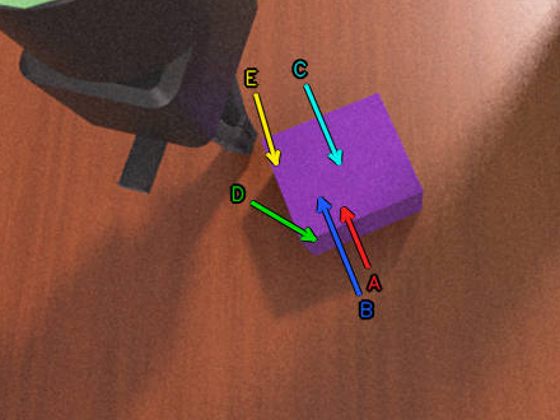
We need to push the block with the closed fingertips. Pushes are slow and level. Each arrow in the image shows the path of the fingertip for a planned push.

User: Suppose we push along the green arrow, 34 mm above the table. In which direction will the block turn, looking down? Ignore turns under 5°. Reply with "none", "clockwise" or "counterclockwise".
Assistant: counterclockwise

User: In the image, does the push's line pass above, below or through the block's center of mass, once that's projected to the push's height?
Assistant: Below it

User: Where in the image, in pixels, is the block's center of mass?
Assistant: [345, 177]

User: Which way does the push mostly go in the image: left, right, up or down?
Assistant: right
